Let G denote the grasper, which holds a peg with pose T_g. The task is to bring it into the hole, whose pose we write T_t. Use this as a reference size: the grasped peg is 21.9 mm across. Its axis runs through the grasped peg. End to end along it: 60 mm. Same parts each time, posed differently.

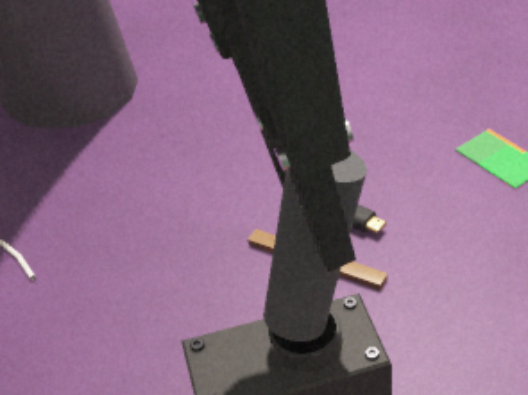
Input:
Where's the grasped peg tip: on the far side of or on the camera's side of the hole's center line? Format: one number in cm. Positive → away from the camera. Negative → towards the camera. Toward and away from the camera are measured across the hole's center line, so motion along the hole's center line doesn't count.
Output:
0.2
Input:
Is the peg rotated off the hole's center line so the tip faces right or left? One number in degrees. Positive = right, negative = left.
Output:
-18
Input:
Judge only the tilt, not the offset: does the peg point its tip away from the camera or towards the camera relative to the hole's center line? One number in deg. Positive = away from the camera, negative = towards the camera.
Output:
-5
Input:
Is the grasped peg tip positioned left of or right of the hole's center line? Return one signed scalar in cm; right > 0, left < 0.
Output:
-0.3
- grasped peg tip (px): (295, 319)
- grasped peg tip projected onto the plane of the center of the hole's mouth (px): (296, 325)
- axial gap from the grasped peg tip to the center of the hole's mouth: 0.4 cm

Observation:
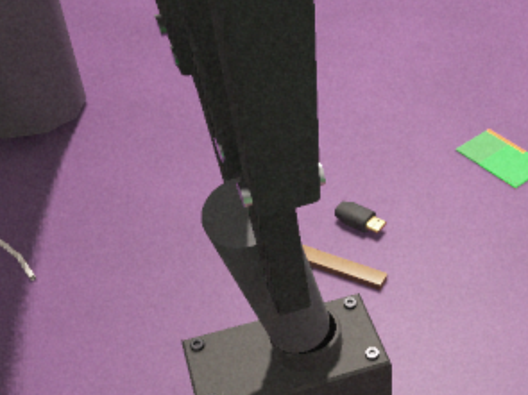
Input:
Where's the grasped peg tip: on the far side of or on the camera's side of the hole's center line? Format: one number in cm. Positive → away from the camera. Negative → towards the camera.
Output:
-0.2
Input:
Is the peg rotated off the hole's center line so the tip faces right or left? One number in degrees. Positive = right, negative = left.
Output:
7
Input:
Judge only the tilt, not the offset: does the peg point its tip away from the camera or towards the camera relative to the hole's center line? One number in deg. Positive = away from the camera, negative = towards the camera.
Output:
11
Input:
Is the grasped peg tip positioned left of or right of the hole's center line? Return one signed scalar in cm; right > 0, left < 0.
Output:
-0.2
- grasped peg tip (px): (298, 324)
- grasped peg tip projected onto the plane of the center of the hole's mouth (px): (300, 332)
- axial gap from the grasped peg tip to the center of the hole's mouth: 0.5 cm
